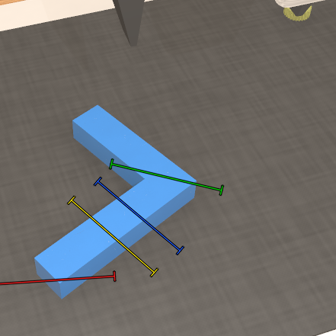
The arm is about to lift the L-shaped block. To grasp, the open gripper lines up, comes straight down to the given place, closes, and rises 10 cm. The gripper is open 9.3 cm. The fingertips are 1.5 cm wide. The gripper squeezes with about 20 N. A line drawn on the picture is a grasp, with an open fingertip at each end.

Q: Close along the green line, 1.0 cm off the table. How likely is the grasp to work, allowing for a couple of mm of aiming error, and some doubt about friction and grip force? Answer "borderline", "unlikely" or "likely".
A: unlikely
